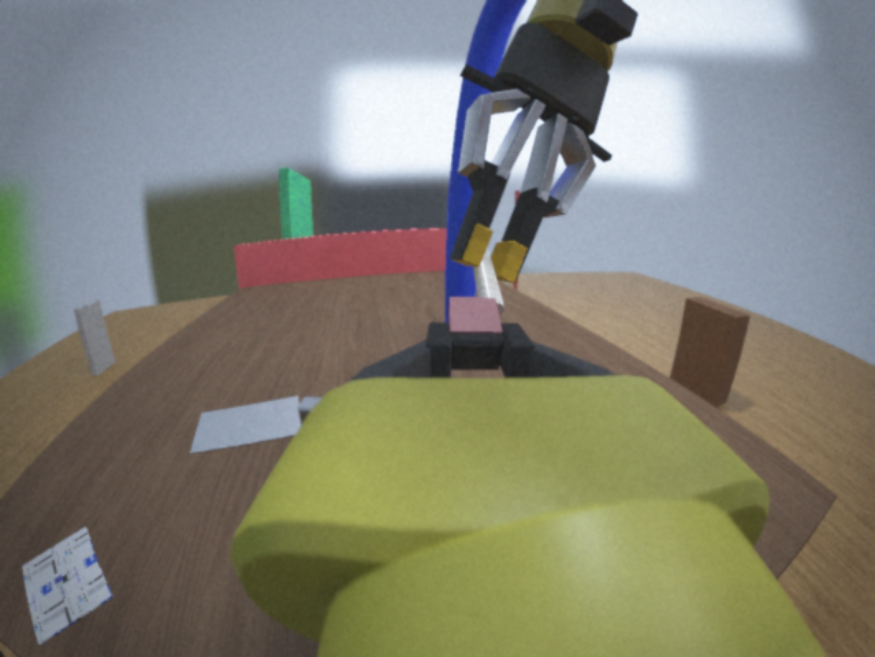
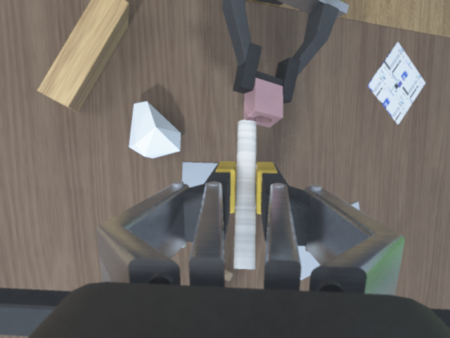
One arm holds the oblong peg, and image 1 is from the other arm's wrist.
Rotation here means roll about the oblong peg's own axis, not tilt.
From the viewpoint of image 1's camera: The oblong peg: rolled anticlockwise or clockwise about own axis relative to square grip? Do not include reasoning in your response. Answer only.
anticlockwise

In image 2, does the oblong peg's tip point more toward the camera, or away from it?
away
